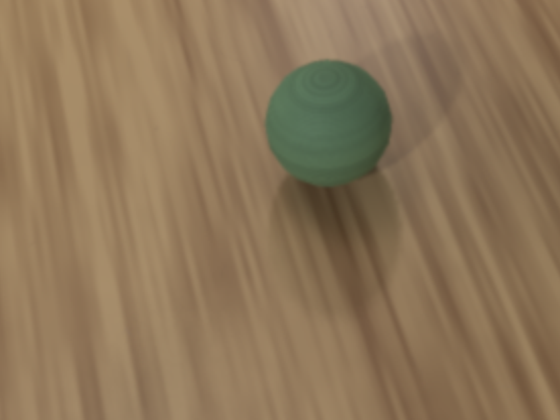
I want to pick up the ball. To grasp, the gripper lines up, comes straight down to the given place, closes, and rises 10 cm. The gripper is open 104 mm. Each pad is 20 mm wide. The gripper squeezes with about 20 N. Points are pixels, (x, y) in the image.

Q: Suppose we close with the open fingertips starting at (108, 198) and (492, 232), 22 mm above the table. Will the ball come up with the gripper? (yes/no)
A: no
